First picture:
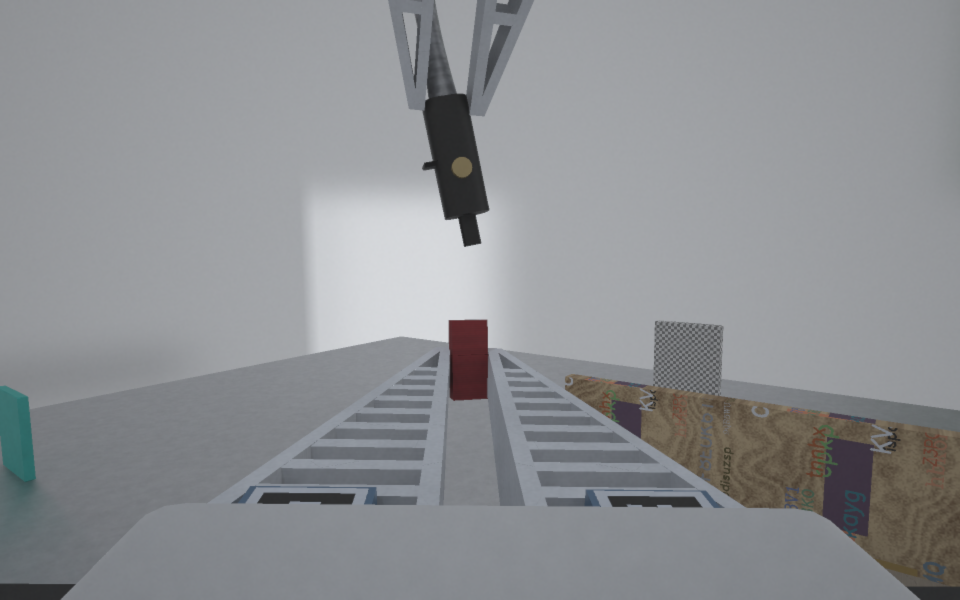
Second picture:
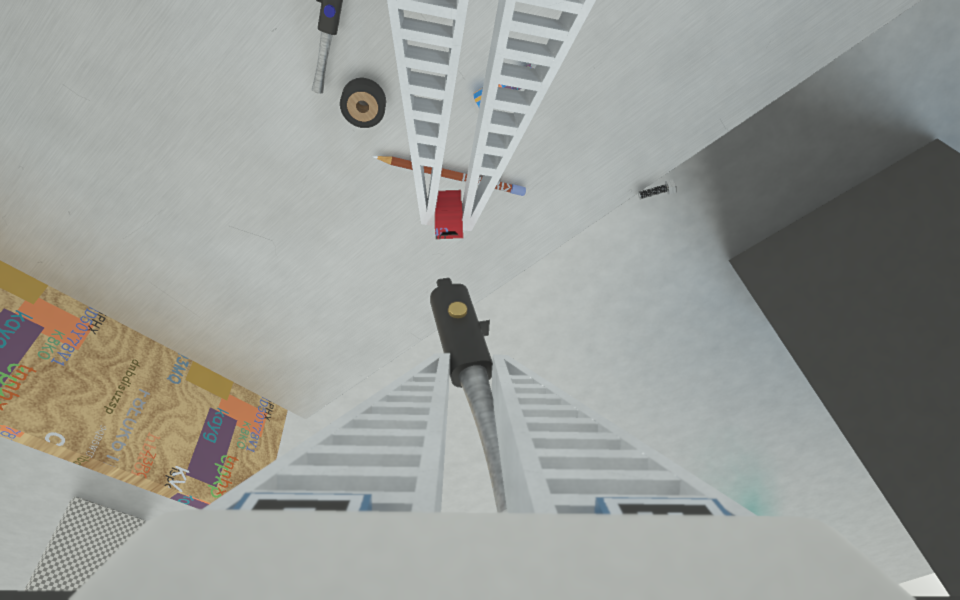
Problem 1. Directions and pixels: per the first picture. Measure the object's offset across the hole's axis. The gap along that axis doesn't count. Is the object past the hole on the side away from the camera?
Yes

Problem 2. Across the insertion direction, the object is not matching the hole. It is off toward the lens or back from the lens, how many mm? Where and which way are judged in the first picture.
Back from the lens, 2 mm.

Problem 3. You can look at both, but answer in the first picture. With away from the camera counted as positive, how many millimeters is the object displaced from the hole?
2 mm

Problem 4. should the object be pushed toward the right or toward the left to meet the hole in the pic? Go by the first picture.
toward the left

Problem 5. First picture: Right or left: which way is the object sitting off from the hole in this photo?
right

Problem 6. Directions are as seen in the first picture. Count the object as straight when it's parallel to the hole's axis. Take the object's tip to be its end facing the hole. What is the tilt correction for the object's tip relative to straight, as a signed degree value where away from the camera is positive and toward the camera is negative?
-5°

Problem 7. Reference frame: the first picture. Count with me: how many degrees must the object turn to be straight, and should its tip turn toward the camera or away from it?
5 degrees, toward the camera.

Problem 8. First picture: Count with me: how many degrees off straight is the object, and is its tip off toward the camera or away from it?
5 degrees, away from the camera.

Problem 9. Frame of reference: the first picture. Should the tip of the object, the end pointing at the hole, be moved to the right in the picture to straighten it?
No
